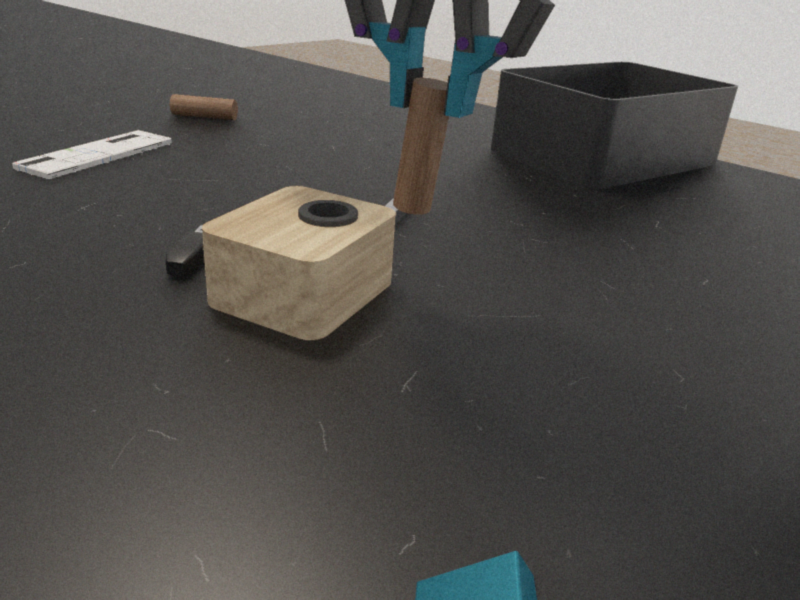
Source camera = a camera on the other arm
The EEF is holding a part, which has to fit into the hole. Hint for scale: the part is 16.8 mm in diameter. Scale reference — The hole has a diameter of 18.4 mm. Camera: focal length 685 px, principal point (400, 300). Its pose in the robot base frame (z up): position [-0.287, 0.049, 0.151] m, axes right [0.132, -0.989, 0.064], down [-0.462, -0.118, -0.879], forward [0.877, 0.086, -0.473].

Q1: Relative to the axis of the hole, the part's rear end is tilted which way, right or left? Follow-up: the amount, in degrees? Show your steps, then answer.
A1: Bottom at (411, 206)
50 mm back along its center line: (432, 92)
If it were straight, that would be at (420, 89)
The difference has a component of 11.9 px right
At about 2.48 px/mm, that's 11.9 / 2.48 = 4.8 mm
Its rear end leans asin(4.8 / 50) = 6° that way, so its bottom points left
So: right, 6 deg
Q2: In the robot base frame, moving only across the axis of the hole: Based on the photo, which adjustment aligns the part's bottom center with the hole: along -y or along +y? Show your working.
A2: Move right ≈ -36.8 mm, along [0.15, -0.99, 0.00]
Move farther from the camera ≈ 7.1 mm, along [0.99, 0.15, 0.00]
y: -36.8 × -0.99 + 7.1 × 0.15 = 37.5 mm
So: +y
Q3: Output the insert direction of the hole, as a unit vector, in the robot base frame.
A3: [0.00, 0.00, -1.00]
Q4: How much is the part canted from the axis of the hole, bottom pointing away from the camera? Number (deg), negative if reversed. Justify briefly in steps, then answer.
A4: If it were straight, the part would be seen about 70° from end-on
It's seen about 67° from end-on
Its rear end leans 70 - 67 = 3° closer to the camera, so its bottom points farther from the camera
So: 3
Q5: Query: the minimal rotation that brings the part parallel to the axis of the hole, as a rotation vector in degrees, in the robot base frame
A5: [-6, 2, 0]
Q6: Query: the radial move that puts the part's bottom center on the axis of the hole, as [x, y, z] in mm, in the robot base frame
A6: [1.4, 37.5, 0.0]
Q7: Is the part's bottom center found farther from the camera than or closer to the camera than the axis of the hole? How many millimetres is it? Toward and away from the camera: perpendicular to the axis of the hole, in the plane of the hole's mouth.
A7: closer, 7.1 mm
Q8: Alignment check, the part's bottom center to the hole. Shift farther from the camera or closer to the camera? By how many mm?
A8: farther, 7.1 mm
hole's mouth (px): (328, 209)
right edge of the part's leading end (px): (430, 209)
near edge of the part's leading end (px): (412, 214)
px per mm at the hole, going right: 2.2
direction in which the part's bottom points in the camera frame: [-0.16, 0.85, 0.51]
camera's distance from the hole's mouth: 31.2 cm
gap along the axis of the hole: 6.5 mm
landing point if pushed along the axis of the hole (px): (410, 220)
